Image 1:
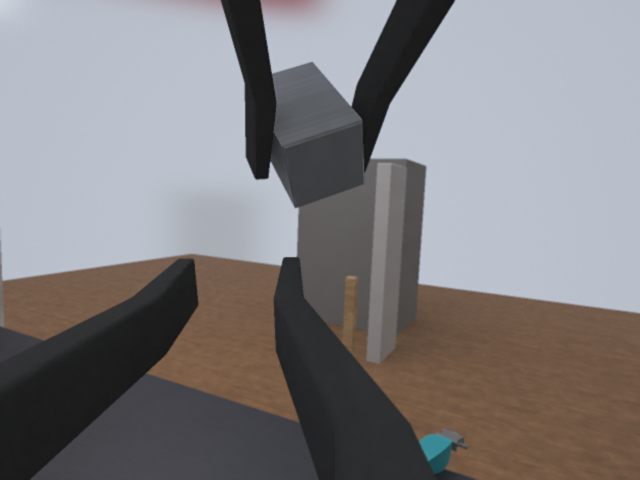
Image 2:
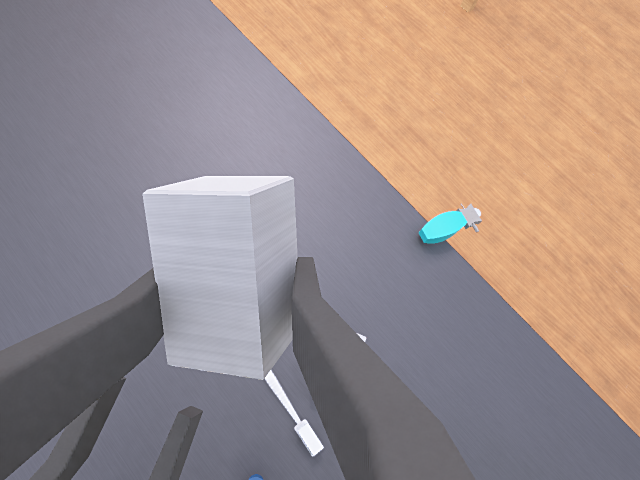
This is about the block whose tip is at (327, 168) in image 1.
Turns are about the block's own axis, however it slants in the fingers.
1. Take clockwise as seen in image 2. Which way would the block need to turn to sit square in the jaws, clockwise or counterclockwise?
Counterclockwise
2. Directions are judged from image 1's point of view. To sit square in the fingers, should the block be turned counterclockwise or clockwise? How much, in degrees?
Clockwise, 17.4 deg
